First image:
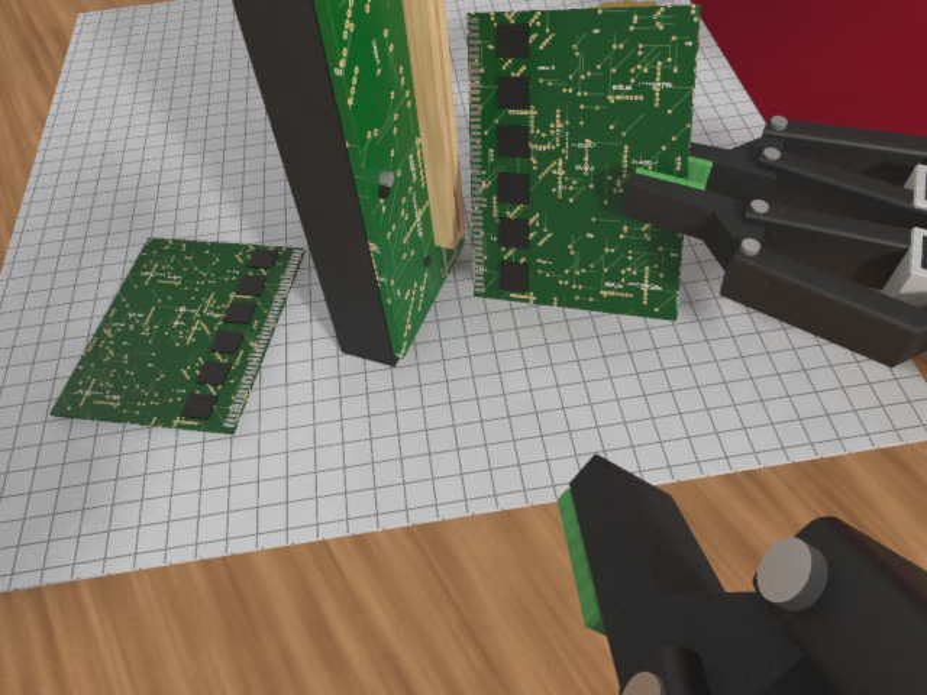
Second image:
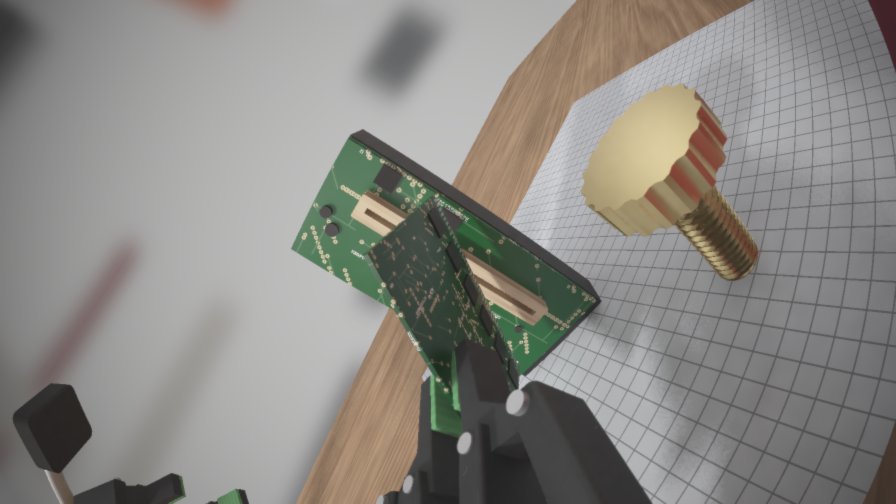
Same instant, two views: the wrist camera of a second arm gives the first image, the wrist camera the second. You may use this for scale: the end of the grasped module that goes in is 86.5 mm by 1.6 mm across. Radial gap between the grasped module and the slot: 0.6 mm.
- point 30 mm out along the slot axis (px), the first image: [543, 142]
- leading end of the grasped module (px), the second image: [479, 290]
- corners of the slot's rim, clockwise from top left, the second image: [369, 209], [534, 310], [530, 315], [366, 214]
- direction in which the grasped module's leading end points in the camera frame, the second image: [0.18, -0.33, 0.93]
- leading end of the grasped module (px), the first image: [471, 163]
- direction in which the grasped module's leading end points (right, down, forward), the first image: [-0.91, -0.14, 0.40]
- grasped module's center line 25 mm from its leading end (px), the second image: [472, 320]
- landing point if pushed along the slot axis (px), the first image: [450, 159]

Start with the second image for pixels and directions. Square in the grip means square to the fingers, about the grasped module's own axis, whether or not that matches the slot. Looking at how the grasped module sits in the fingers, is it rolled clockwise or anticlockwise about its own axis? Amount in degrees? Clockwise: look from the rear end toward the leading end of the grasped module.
29° clockwise

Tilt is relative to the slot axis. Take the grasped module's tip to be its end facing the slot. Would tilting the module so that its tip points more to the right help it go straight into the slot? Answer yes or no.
no
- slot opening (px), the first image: [448, 125]
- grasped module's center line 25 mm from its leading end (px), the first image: [546, 167]
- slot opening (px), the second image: [455, 266]

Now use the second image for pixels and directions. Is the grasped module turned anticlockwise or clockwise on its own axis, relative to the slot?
clockwise

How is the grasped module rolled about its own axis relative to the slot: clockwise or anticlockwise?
clockwise

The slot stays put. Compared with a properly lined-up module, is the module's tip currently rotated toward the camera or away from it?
The tip is rotated 6° away from the camera.

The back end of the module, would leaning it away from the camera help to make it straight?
Yes

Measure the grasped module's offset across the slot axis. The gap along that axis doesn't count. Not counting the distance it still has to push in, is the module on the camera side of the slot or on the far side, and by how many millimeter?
On the far side, 8.2 mm.
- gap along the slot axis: 0.68 cm
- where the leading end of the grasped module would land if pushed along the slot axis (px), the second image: [478, 281]

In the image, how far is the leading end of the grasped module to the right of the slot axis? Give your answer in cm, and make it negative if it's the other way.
+0.94

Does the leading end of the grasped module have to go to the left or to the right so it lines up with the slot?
left

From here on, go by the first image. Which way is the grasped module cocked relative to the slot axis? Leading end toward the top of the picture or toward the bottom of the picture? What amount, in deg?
8° down

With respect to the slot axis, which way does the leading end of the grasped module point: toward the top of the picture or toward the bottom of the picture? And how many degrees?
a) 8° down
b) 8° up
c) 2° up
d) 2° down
a
